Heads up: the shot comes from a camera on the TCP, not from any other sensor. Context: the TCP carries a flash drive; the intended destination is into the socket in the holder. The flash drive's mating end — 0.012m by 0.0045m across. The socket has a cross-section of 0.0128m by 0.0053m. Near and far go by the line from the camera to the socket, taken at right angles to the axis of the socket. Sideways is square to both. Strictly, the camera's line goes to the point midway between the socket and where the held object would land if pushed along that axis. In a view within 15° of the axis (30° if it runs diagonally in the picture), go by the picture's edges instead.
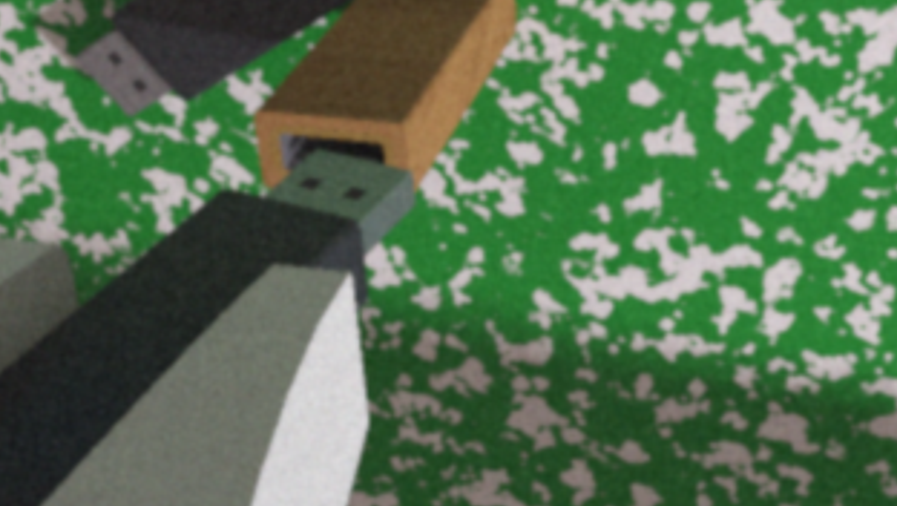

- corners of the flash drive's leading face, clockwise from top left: [317, 147], [413, 169], [416, 204], [321, 181]

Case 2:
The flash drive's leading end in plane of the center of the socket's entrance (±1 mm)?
no
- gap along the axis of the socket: 11.2 mm
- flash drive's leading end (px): [366, 175]
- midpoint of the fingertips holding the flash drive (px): [184, 323]
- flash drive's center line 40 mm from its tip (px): [78, 450]
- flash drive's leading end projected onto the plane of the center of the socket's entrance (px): [406, 118]
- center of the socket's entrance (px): [333, 156]

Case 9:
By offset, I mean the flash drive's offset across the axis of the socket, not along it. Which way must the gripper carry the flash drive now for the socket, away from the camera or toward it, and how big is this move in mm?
Away from the camera, 10.5 mm.

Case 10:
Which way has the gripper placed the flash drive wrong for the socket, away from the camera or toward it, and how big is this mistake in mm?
Toward the camera, 10.5 mm.
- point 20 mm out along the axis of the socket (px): [250, 267]
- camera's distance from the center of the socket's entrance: 17.4 cm

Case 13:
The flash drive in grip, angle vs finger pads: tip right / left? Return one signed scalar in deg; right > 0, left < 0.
11
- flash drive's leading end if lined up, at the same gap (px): [289, 215]

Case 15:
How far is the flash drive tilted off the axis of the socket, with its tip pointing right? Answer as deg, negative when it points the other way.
9

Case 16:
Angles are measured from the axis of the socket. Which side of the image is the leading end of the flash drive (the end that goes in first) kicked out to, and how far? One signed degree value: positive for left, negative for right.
-9°
